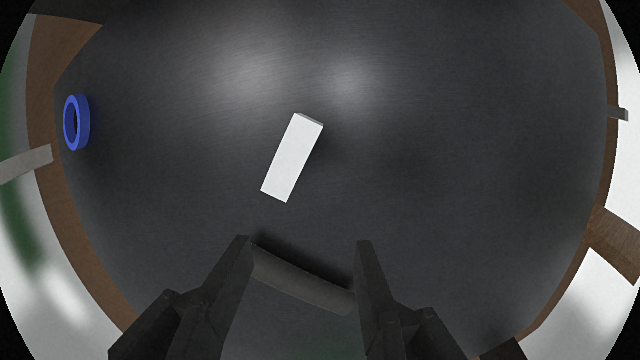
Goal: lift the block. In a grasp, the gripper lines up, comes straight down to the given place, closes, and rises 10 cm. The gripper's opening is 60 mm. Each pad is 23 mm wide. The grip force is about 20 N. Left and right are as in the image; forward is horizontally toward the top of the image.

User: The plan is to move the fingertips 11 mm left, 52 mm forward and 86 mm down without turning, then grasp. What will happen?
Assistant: It's held firmly, and lifts cleanly.

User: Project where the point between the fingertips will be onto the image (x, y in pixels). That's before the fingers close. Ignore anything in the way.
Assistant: [296, 141]

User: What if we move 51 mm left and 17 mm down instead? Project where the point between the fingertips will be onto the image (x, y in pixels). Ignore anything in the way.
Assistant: [231, 234]

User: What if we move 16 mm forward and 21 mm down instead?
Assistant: [304, 214]
